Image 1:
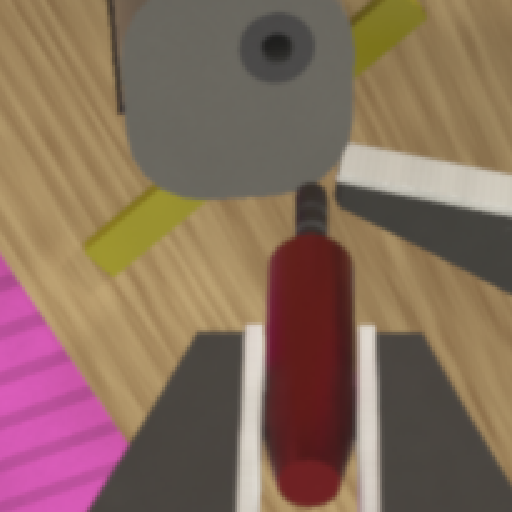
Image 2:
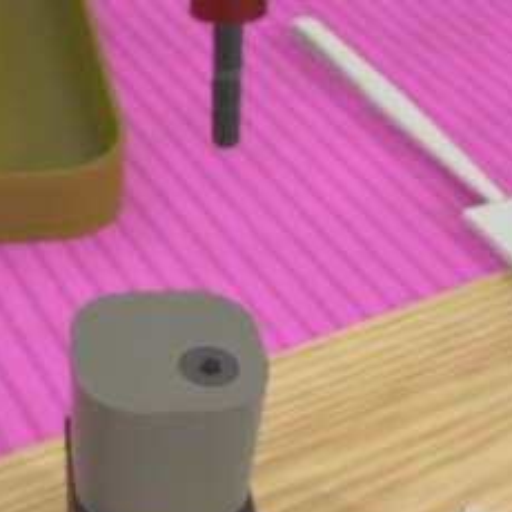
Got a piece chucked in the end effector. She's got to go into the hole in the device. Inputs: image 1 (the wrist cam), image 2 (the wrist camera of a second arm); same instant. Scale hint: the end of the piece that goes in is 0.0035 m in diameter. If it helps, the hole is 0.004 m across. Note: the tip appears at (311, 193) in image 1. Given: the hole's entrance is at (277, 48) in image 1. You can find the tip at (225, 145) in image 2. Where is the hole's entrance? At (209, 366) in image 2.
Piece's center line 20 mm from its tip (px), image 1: (310, 305)
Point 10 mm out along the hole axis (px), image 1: (286, 85)
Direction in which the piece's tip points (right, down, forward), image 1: [0.00, -0.66, 0.75]
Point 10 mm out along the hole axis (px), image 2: (215, 309)
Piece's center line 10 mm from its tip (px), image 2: (227, 52)
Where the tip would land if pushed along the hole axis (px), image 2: (201, 366)
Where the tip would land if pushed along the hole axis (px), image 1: (276, 57)
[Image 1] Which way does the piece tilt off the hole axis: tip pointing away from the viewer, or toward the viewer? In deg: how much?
Toward, 2°
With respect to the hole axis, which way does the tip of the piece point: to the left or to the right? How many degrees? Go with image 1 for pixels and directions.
Right, 8°
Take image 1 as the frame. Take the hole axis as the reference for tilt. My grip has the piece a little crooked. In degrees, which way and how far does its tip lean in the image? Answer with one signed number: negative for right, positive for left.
-8°
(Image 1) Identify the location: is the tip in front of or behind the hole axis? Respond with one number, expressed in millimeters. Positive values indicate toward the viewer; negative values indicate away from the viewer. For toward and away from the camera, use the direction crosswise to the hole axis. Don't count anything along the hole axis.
-1
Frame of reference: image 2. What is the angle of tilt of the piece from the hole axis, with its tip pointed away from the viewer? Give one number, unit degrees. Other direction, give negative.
-7
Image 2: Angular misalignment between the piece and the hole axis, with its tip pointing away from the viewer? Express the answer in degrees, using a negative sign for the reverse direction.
-7
